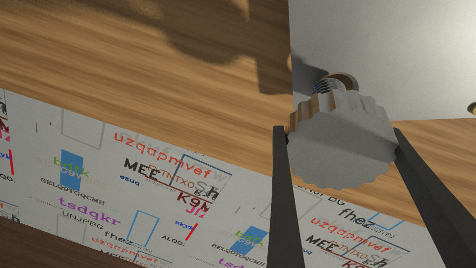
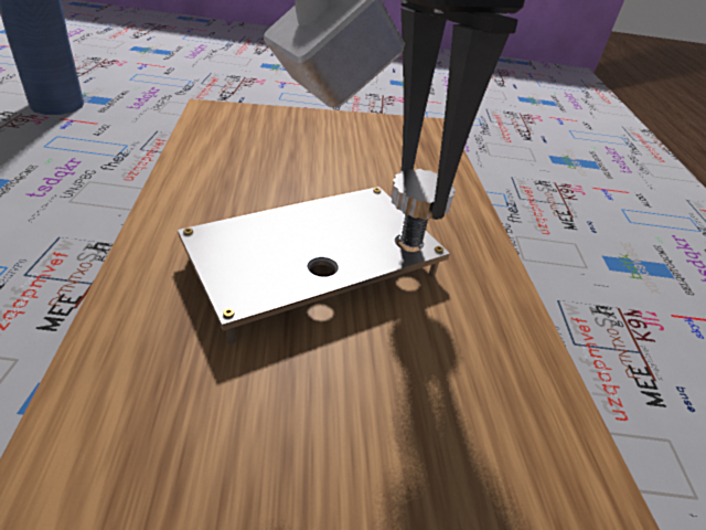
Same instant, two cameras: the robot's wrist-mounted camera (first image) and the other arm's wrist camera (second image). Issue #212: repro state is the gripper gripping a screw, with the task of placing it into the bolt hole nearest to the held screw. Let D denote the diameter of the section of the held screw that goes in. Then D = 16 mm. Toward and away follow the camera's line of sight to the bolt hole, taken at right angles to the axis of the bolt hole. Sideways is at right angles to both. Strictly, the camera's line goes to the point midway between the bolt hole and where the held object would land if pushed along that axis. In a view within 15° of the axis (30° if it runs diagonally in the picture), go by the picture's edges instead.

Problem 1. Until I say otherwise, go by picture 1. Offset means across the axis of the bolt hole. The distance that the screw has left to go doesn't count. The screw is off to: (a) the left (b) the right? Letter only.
a

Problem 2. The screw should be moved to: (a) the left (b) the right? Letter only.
b

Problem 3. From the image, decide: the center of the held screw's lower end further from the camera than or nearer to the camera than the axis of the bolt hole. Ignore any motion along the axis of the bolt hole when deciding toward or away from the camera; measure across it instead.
nearer

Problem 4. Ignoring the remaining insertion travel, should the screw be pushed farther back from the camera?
Yes.
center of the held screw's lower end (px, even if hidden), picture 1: [328, 92]
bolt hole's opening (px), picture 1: [336, 91]
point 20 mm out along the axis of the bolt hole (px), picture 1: [341, 114]
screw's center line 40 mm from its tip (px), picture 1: [337, 146]
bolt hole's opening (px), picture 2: [409, 242]
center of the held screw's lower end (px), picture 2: [411, 240]
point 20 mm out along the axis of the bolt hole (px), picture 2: [414, 218]
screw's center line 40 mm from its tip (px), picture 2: [423, 190]
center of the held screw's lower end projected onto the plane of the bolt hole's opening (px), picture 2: [409, 246]
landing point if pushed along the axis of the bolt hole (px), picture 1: [327, 87]
